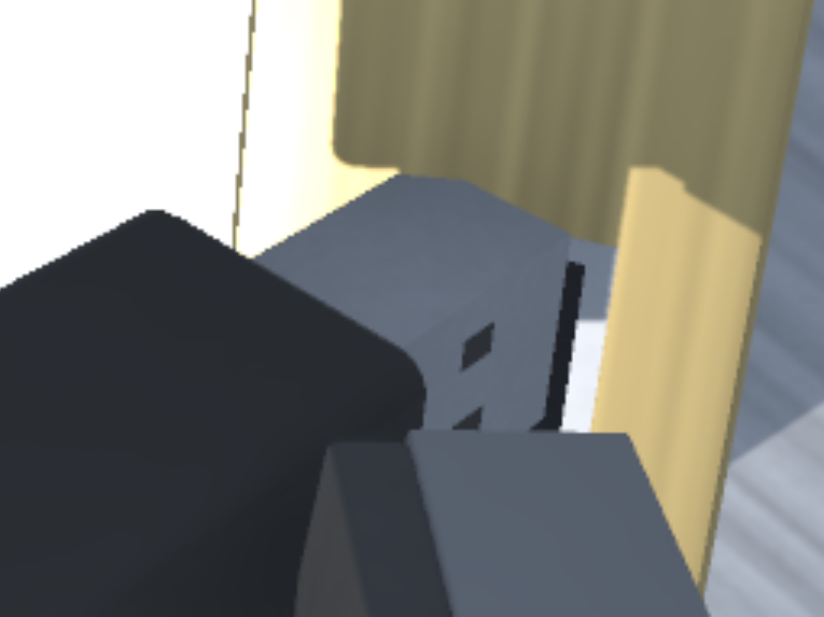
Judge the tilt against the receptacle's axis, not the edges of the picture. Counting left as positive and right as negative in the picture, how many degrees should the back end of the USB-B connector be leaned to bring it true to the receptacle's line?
-25°
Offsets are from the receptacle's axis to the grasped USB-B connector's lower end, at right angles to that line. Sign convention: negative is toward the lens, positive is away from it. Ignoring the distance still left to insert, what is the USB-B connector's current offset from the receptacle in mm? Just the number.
-3.4
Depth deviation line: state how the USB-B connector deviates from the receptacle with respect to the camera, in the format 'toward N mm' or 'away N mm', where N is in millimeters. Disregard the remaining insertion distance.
toward 3.4 mm
